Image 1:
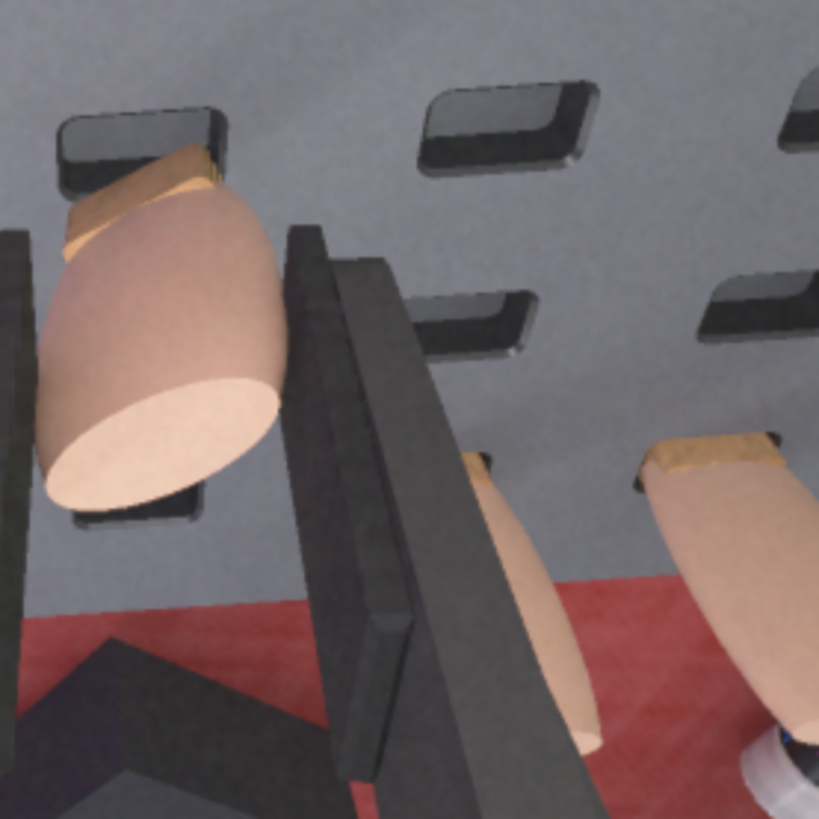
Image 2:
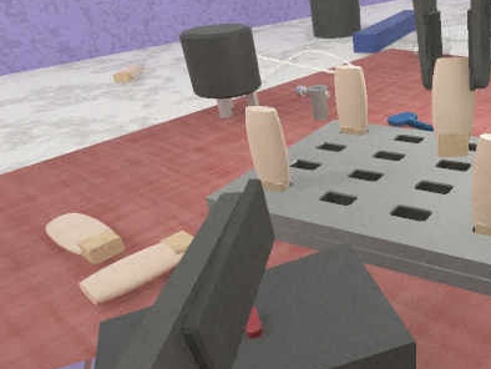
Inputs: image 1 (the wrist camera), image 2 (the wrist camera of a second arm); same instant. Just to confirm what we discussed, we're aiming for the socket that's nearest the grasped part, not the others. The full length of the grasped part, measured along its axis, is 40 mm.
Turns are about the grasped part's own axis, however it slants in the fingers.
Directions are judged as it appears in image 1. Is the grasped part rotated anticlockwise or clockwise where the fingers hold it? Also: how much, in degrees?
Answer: 28.2° anticlockwise
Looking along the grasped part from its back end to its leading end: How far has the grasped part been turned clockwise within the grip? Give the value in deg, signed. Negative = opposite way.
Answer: -28.2
